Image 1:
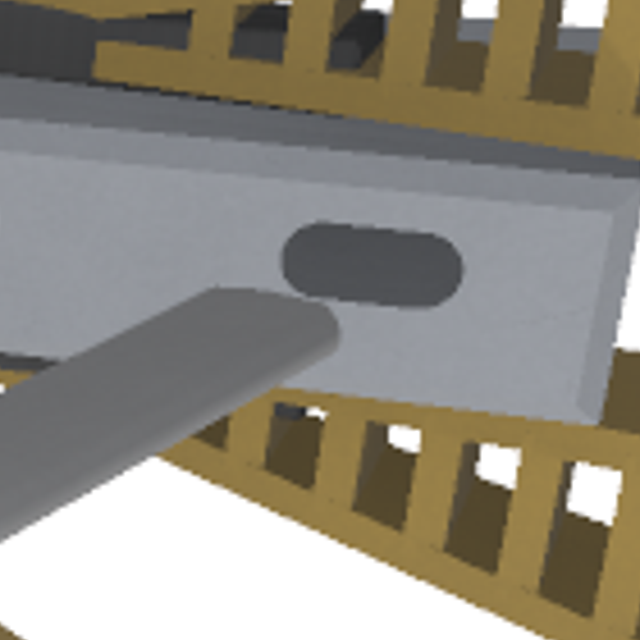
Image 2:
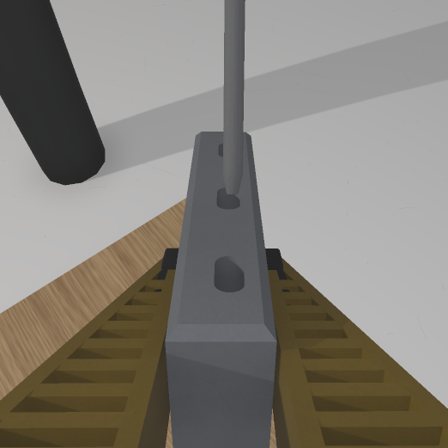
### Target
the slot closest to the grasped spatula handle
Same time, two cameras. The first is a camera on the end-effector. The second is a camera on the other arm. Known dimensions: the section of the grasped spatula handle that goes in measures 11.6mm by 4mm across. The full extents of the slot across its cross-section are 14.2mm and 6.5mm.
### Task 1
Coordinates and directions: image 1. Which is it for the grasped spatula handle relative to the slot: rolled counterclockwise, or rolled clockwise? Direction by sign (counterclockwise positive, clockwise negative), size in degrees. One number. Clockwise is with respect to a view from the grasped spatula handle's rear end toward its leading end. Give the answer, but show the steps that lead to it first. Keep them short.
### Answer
Across its leading end, its midline runs from (287, 325) to (292, 296)
Matched to the slot, that would run from (287, 325) to (292, 296)
So it's rolled about 0°
So: 0
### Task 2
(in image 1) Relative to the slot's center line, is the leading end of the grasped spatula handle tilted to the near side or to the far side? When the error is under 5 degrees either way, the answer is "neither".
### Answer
neither
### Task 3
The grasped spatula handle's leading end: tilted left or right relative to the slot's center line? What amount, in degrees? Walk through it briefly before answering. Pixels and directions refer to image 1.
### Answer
Leading end at (290, 310)
30 mm back along its center line: (107, 407)
If it were straight, that would be at (268, 441)
The difference has a component of 164.6 px left
At about 15.07 px/mm, that's 164.6 / 15.07 = 10.9 mm
Its rear end leans asin(10.9 / 30) = 21° that way, so its leading end points right
So: right, 21 degrees
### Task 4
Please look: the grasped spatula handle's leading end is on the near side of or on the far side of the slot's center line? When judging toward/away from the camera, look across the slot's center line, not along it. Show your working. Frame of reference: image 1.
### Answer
Image 1: leading end at (290, 310), slot at (370, 265)
Image 2: leading end at (232, 193), slot at (229, 273)
Let g be the gap along the axis, d the offset away from image 1's camera, and s the offset to the right in image 1
s ≈ -5.6 mm
In image 1 it looks 3.7 mm out along the axis: 0.28 g + 0.96 d + 0.04 s = 3.7
In image 2 it looks 16.7 mm out along the axis: 0.83 g - 0.02 d - 0.56 s = 16.7
Solving: g = 16.3 mm, d = -0.7 mm
So: near side
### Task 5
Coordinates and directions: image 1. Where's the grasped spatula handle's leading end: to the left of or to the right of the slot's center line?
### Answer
left
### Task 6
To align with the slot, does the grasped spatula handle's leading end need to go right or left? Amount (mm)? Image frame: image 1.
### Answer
right, 5.6 mm
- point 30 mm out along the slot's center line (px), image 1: (360, 382)
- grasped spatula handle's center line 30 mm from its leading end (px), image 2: (234, 42)
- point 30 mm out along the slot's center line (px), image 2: (230, 139)
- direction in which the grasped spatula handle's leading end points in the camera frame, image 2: [-0.01, 0.99, 0.17]
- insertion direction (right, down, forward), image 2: [-0.01, 0.86, 0.51]
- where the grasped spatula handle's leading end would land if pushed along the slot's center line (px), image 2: (231, 259)
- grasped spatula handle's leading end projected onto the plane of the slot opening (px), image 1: (300, 251)
